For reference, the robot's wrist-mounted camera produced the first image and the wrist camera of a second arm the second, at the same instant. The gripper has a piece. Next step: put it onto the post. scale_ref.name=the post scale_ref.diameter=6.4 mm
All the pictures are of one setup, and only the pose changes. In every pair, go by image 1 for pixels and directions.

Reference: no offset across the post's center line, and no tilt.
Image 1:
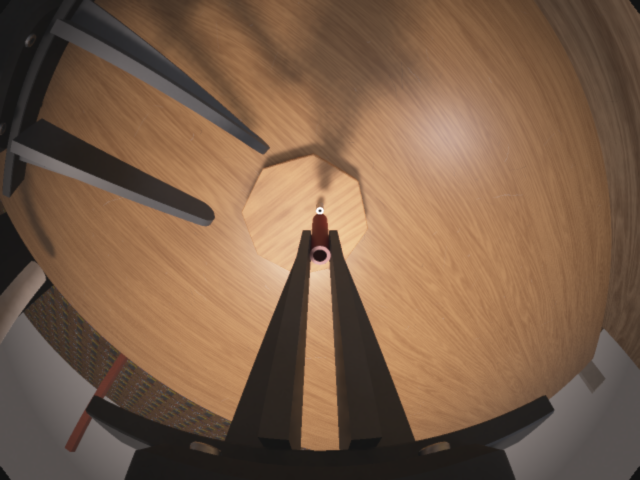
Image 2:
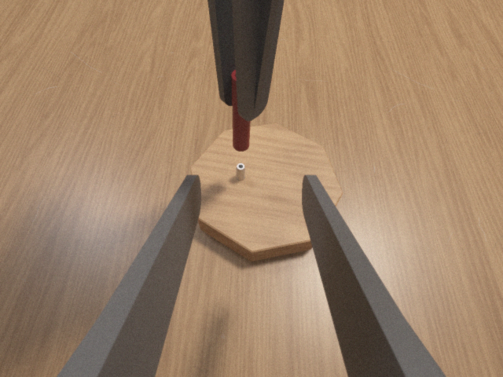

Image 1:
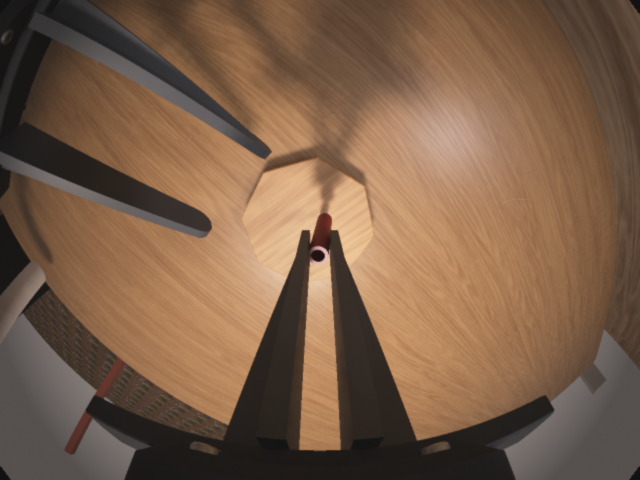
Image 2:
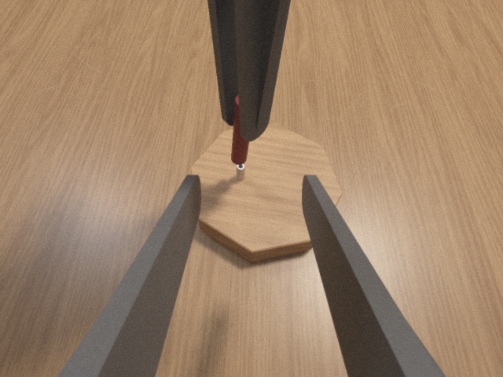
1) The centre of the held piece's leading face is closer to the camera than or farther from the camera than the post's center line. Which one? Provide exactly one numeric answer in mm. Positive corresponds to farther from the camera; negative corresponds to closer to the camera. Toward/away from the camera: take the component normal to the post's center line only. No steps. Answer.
-1.7

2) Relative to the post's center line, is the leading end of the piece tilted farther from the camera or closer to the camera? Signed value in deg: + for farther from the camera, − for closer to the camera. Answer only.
-0.2

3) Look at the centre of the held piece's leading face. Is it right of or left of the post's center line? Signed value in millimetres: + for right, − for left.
0.2

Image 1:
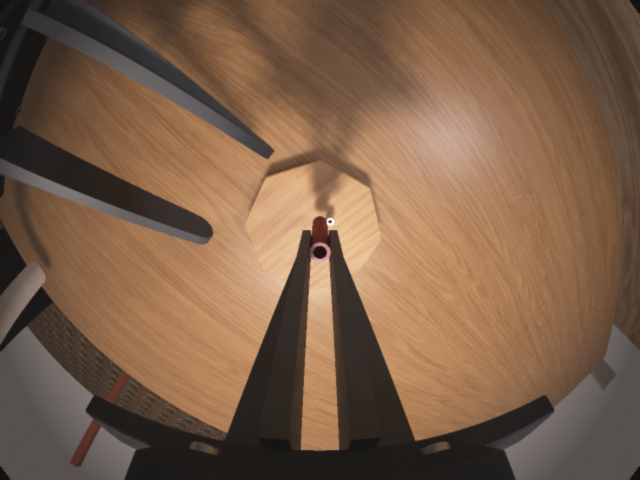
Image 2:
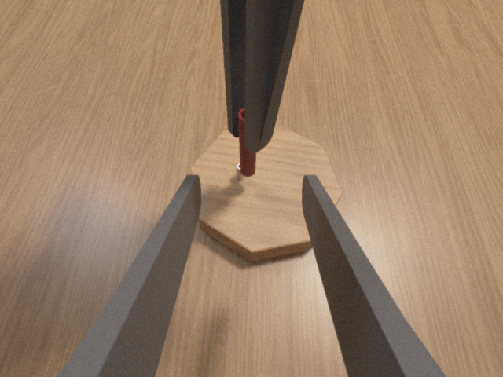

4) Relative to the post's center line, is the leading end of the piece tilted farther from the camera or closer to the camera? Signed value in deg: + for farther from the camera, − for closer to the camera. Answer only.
2.1

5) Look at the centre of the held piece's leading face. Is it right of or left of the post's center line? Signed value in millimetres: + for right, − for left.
-7.1
